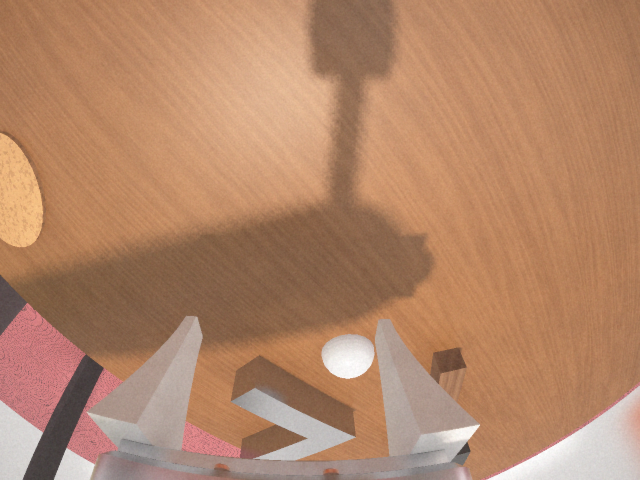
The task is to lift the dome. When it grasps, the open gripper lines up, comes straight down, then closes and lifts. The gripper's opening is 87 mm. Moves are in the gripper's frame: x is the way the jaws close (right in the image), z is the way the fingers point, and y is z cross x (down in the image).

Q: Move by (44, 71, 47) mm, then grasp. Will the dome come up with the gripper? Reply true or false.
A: true
